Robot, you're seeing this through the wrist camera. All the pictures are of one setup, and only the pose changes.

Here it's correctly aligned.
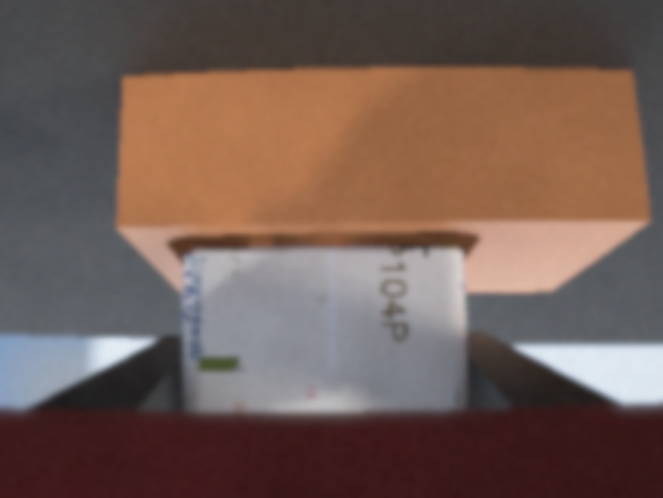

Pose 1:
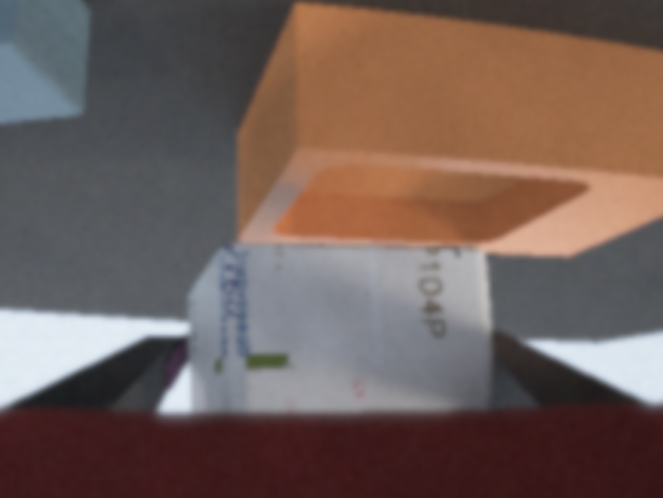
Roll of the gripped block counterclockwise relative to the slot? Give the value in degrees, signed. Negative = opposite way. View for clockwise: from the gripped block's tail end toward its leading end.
-2
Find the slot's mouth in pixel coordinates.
(421, 211)

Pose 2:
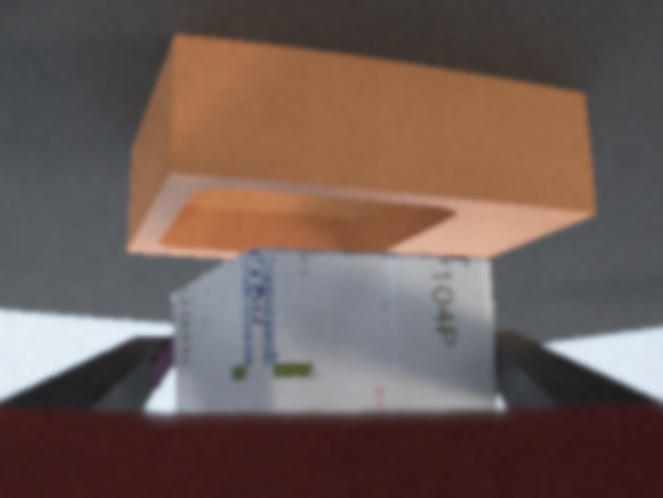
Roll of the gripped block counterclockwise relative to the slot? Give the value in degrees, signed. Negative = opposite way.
-7
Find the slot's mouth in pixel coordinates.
(297, 229)

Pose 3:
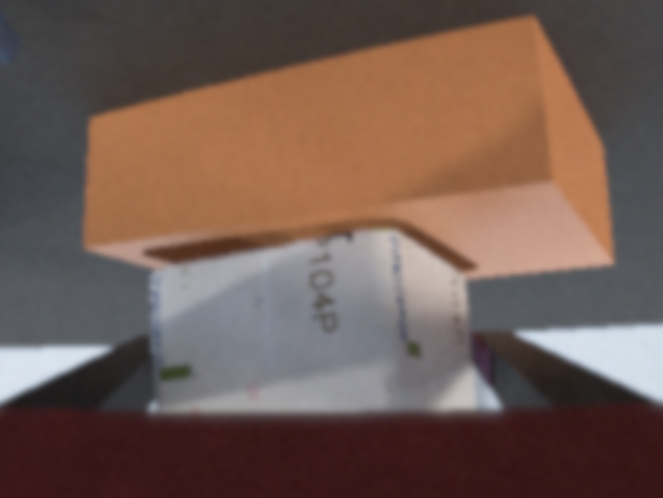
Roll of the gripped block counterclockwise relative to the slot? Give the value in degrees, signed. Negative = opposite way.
-2
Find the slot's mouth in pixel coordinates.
(319, 261)

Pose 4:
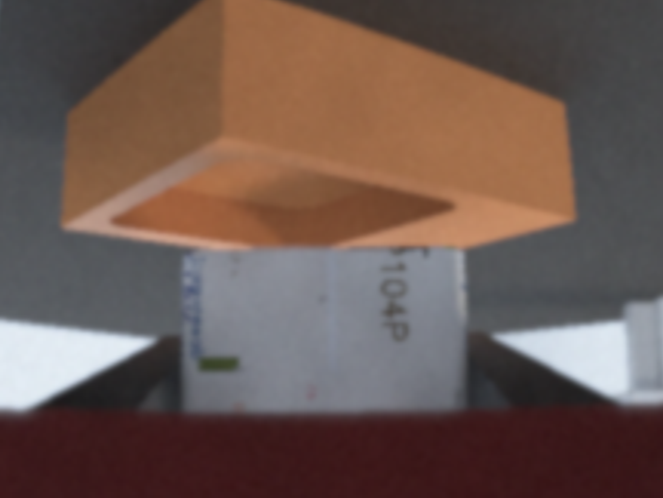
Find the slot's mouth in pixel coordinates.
(277, 214)

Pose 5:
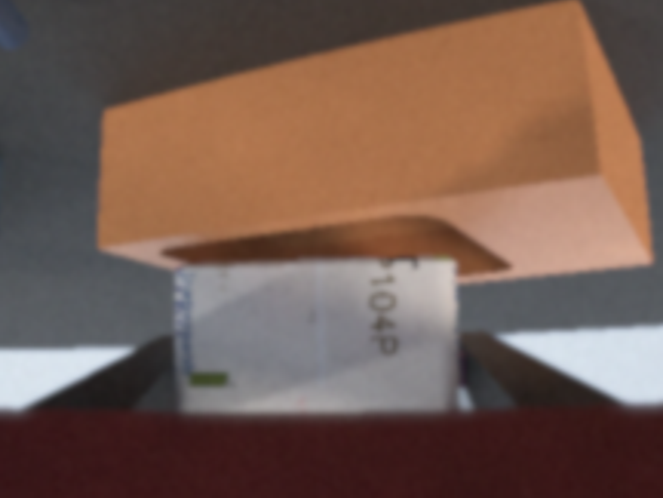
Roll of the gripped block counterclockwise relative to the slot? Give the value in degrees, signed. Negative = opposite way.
-23
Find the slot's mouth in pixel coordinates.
(346, 261)
